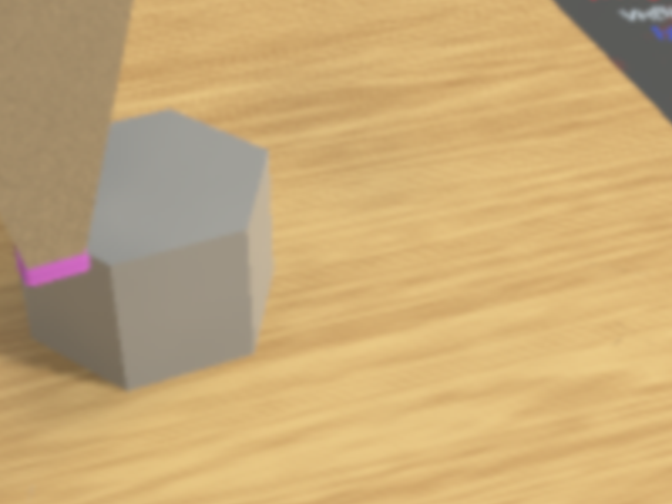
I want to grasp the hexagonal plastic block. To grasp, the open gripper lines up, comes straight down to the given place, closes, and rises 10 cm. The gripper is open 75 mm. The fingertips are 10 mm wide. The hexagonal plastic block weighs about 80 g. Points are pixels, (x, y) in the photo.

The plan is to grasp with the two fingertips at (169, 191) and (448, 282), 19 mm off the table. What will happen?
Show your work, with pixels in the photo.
Way in: a finger hits the hexagonal plastic block at (127, 137).
Answer: A finger hits the hexagonal plastic block on the way in.
